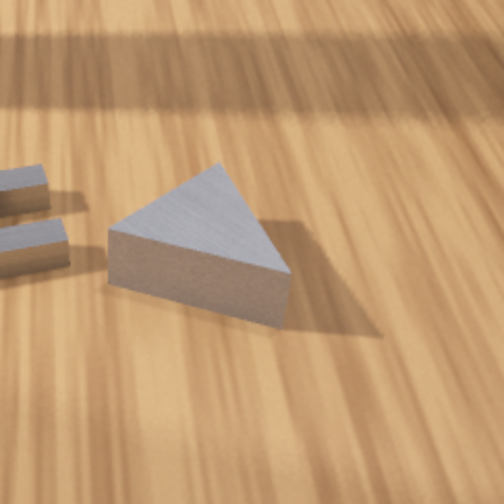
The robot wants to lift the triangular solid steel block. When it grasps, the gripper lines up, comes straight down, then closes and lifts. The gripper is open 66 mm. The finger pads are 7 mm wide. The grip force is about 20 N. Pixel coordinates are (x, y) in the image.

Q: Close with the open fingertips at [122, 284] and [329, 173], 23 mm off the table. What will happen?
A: The fingers miss it, and close on air.
